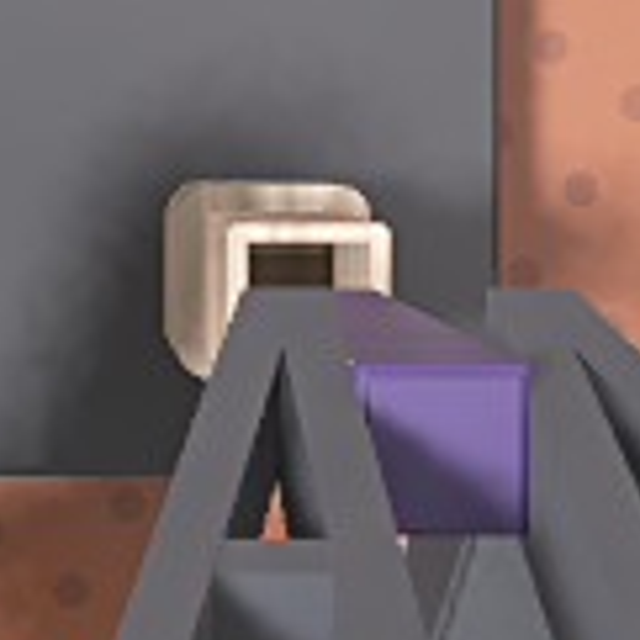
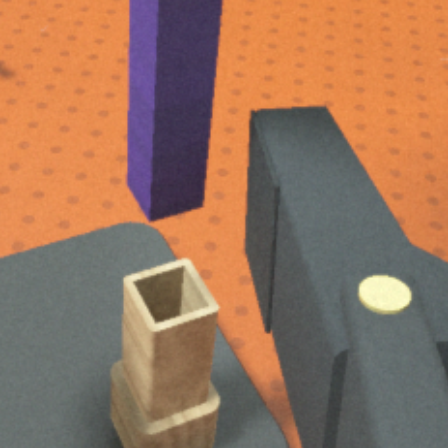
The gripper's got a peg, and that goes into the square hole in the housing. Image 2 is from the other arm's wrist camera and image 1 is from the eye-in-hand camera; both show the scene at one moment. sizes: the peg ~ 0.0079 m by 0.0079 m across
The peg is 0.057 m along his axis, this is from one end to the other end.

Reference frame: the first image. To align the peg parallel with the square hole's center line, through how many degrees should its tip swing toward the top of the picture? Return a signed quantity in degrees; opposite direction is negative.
0

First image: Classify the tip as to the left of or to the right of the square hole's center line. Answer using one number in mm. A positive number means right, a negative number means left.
-2.5
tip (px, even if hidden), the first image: [307, 347]
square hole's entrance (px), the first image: [308, 303]
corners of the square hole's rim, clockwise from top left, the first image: [245, 241], [370, 241], [370, 365], [246, 366]
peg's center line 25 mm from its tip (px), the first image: [357, 385]
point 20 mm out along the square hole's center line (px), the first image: [342, 325]
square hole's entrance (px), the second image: [170, 293]
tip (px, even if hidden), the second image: [164, 198]
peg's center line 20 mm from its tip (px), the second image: [170, 79]
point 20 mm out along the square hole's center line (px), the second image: [176, 199]
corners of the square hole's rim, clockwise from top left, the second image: [132, 281], [184, 265], [209, 306], [155, 324]
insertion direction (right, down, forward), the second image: [-0.02, 0.77, 0.64]
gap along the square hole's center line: 22.1 mm
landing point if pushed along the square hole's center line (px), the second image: [158, 304]
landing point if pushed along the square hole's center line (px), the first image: [273, 321]
